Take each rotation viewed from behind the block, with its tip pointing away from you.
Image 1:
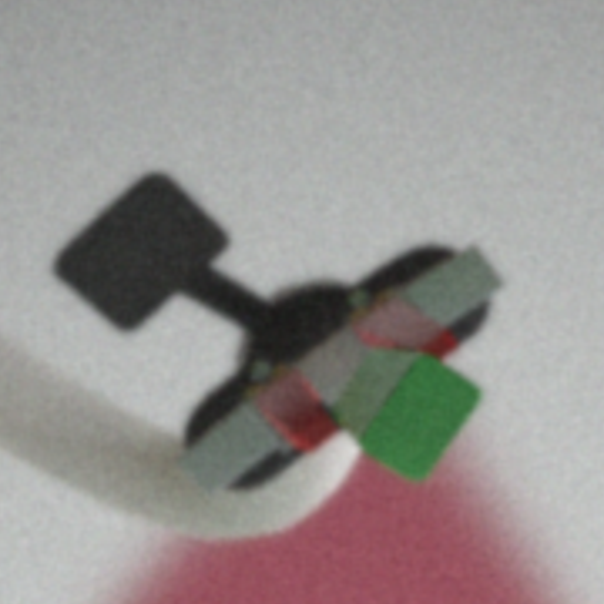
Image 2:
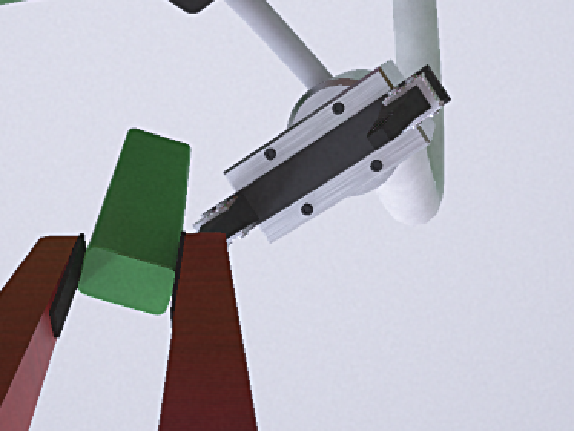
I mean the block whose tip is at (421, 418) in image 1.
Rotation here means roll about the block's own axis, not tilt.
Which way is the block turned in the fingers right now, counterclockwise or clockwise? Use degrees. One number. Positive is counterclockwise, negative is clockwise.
-20
